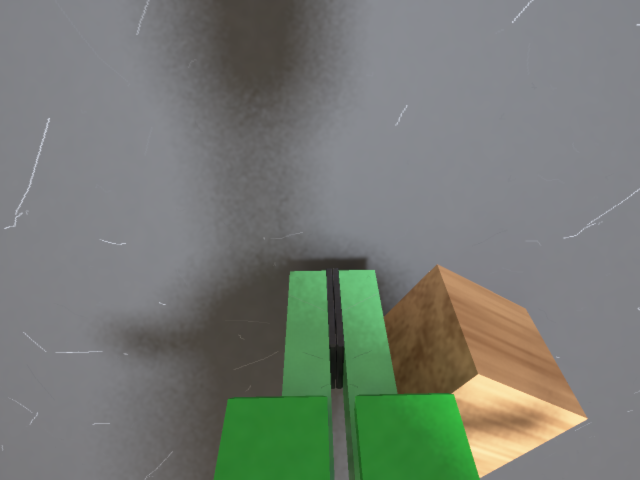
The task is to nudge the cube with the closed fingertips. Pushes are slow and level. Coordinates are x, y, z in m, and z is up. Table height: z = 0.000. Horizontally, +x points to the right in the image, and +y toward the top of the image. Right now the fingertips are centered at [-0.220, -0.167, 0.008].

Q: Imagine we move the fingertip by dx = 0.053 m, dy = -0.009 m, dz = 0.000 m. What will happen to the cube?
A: It slides, and turns clockwise by about 55° (seen from above).
